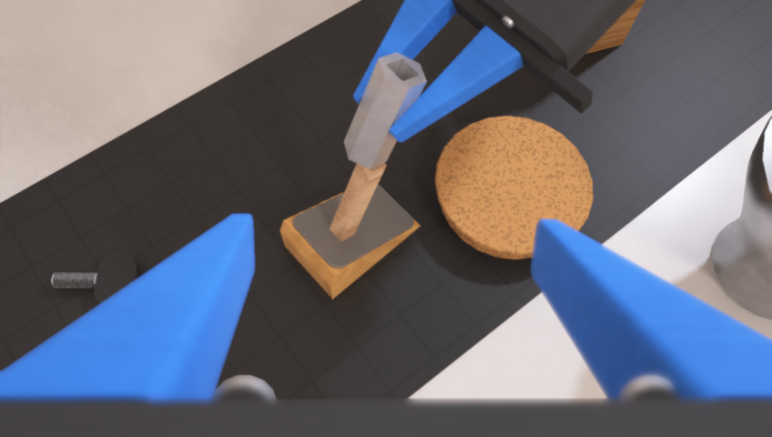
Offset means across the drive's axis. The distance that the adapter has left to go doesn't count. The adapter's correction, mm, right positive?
4.8 mm

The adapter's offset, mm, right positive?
-4.8 mm

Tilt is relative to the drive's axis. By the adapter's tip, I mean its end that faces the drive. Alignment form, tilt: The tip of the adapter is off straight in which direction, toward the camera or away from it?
The tip is off straight by 3° away from the camera.
